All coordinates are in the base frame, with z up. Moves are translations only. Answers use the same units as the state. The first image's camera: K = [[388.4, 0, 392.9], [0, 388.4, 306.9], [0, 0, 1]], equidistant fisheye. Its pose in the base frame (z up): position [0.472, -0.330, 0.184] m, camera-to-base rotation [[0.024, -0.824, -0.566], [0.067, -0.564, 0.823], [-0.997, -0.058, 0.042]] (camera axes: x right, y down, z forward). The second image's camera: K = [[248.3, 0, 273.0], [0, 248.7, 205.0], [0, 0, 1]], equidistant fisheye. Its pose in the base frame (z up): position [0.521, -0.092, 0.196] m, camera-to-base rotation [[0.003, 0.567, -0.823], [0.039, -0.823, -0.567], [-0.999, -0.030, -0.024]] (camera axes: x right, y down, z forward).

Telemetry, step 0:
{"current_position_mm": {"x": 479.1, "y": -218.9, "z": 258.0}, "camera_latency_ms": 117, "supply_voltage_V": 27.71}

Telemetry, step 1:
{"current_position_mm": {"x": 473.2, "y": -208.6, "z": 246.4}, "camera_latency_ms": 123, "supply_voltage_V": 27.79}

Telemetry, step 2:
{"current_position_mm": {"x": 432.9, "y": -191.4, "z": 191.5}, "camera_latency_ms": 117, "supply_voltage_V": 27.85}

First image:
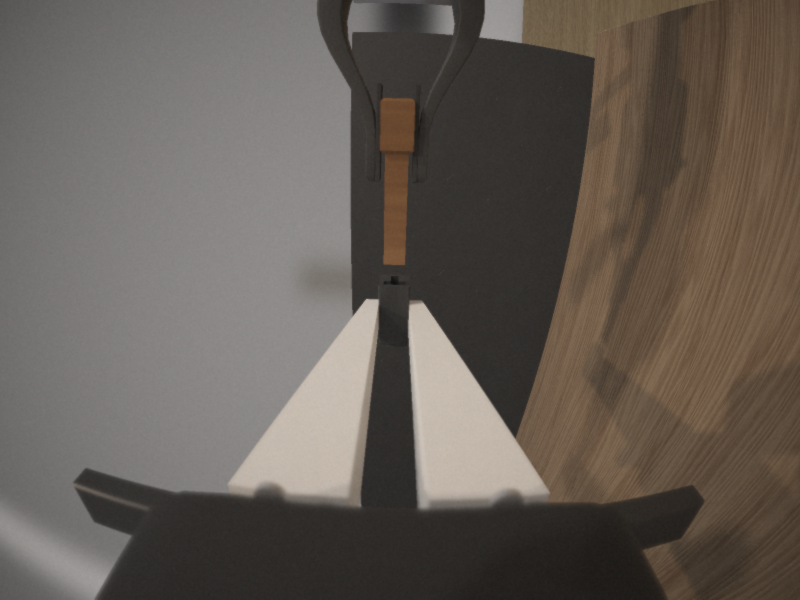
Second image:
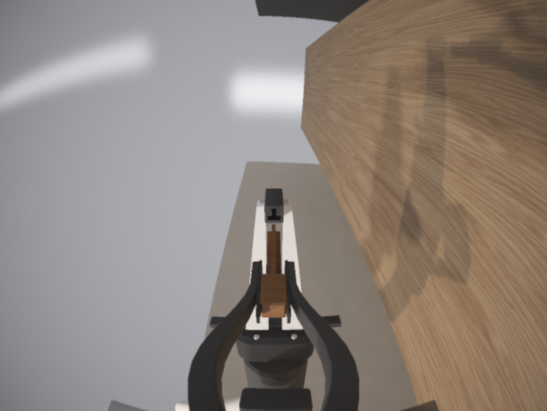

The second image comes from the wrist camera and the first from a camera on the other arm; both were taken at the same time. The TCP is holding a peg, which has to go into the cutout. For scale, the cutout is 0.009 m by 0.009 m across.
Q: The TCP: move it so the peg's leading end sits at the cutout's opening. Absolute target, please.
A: {"x": 421.7, "y": -187.9, "z": 191.4}

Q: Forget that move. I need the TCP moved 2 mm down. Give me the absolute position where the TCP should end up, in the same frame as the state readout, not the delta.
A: {"x": 432.9, "y": -191.4, "z": 189.5}
